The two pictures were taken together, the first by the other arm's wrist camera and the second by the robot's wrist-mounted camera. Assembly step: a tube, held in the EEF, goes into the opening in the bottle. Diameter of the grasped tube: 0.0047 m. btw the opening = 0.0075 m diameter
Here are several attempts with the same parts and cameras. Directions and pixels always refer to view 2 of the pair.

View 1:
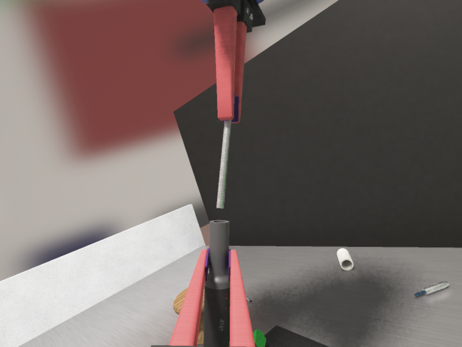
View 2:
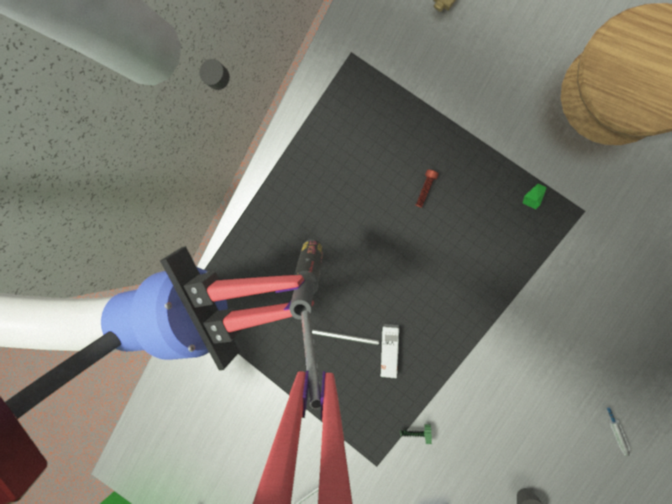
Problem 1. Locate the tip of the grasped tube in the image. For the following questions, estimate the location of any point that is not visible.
(305, 314)
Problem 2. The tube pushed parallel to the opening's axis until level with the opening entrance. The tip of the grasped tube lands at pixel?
(306, 307)

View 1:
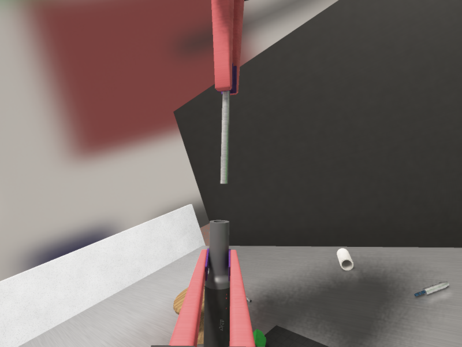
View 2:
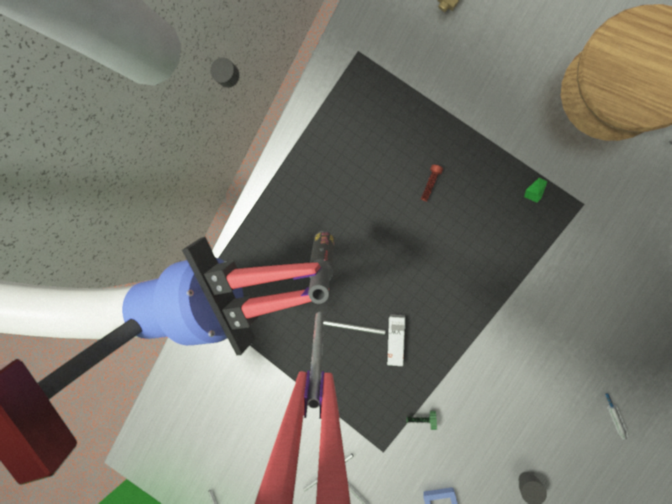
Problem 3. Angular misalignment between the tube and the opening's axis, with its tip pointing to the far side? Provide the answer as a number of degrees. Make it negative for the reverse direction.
-0.1
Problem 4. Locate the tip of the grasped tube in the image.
(319, 315)
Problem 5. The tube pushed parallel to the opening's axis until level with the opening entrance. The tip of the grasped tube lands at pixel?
(321, 297)

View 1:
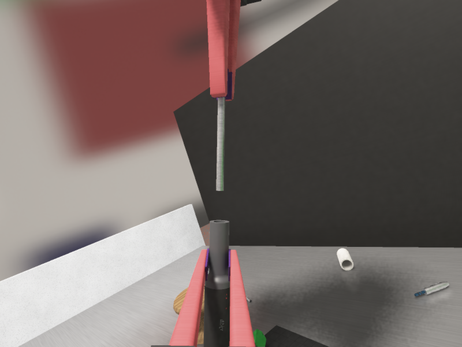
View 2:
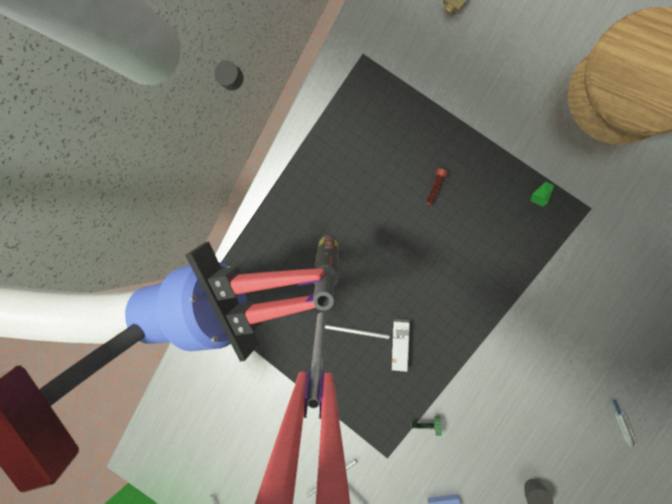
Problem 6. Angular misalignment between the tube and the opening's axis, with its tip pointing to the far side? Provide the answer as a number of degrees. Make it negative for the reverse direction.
0.0
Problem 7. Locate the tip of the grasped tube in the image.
(321, 316)
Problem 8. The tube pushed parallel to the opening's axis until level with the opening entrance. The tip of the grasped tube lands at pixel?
(323, 301)

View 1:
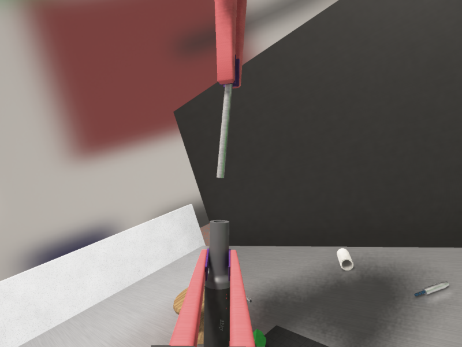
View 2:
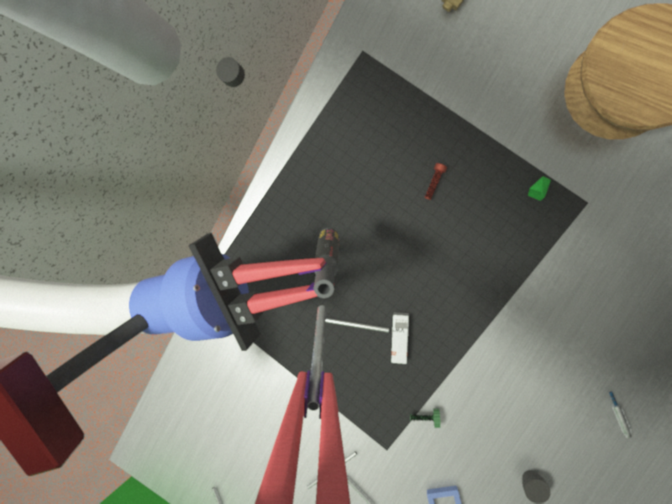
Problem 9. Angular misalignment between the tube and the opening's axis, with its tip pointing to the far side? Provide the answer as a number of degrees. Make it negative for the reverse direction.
-4.7
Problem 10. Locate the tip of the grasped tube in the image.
(322, 309)
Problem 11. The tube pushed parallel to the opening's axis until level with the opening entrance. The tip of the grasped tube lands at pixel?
(324, 289)

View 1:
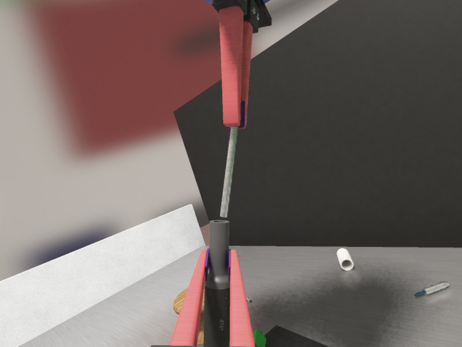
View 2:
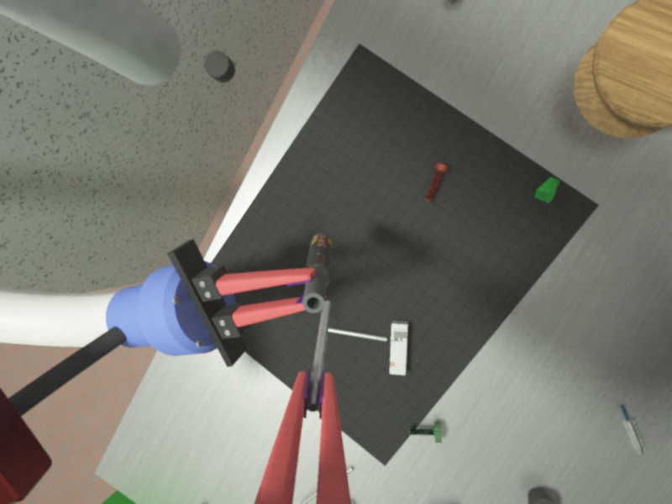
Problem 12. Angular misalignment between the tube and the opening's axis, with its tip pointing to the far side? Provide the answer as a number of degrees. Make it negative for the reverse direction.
-8.0
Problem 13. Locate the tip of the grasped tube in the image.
(327, 304)
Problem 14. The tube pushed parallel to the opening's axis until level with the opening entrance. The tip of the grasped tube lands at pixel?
(327, 302)

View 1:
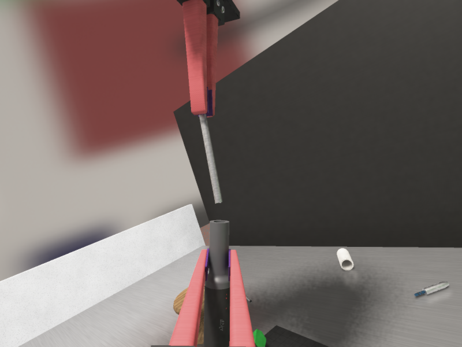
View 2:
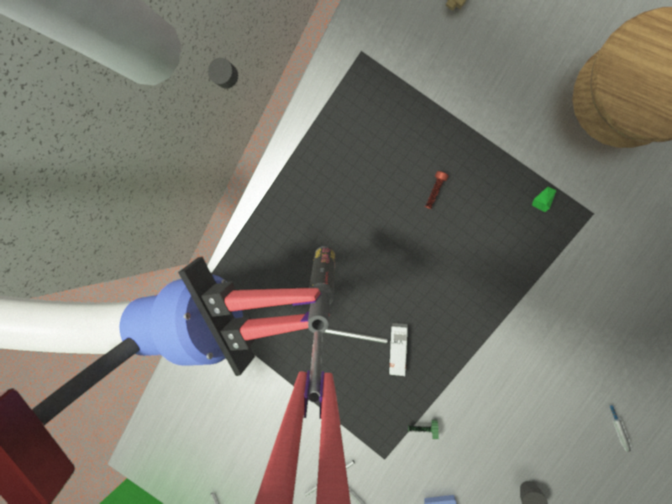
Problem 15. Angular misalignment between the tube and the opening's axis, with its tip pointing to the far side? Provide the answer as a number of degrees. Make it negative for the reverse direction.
13.5
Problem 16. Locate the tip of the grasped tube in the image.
(318, 334)
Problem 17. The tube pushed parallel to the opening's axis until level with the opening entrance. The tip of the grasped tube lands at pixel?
(319, 323)
